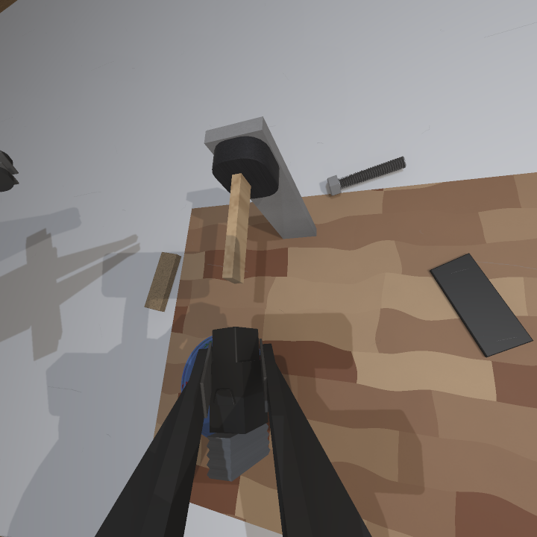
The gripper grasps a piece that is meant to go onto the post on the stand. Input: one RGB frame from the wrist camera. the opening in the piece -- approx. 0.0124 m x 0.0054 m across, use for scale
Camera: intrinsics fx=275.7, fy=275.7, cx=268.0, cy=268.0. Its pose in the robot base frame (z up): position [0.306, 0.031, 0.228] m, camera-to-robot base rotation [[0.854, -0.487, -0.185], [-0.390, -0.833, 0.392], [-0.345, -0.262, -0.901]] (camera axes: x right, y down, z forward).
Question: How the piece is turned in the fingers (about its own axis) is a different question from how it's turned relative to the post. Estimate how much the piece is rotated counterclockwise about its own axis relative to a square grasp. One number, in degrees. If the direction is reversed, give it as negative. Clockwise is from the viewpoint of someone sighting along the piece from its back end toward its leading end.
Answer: +30
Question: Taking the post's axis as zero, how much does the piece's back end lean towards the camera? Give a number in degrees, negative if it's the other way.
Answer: +4
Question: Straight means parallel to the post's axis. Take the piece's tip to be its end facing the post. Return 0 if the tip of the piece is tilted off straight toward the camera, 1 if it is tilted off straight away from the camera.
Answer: 1
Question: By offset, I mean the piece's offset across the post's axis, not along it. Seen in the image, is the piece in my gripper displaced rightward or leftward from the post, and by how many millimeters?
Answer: Rightward, 3.1 mm
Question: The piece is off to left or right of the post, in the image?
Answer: Right
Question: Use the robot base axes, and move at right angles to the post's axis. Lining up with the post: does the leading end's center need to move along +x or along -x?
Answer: -x
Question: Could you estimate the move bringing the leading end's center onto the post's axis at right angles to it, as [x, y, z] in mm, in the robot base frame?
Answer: [-3.8, 2.0, -1.5]
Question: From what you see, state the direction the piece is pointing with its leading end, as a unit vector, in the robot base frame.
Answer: [0.34, 0.94, 0.00]
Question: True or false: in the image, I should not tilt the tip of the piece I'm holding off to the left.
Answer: True
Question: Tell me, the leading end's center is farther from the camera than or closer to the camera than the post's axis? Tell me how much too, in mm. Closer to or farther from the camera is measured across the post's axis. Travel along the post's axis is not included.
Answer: Can't tell exactly from this view: probably between 8.0 mm closer and 2.0 mm farther. I'd look again from closer, or from another side.
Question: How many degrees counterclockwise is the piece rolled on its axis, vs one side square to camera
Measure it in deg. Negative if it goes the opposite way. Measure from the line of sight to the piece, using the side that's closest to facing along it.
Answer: +33
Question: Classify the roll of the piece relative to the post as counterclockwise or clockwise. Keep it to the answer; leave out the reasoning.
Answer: counterclockwise
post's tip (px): [233, 280]
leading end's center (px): [236, 329]
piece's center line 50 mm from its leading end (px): [241, 460]
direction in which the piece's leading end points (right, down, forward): [-0.08, -0.95, 0.31]
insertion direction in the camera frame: [0.05, -0.96, 0.26]
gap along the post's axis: 22.4 mm
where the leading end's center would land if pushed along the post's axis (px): [240, 279]
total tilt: 8 degrees
